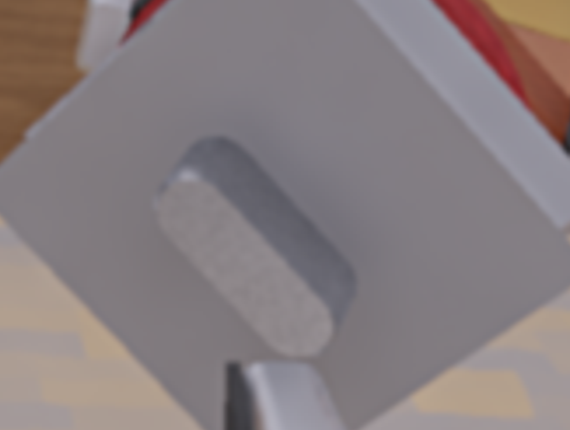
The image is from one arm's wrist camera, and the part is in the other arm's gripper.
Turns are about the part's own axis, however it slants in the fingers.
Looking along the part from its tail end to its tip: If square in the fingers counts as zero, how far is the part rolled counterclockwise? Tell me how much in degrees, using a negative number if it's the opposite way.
32
